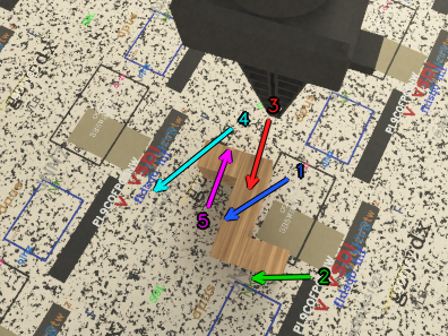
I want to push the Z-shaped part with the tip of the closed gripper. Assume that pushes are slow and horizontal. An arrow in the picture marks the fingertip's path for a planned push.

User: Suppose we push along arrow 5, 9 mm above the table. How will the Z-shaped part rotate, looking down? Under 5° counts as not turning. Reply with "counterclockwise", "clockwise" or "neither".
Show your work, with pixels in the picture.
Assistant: The push goes from [208, 206] to [228, 151].
In the picture, it goes mostly up.
The center of mass is at [243, 211].
The push's line passes left of the center of mass.
Pushing up, left of the center of mass, turns it clockwise.
Answer: clockwise
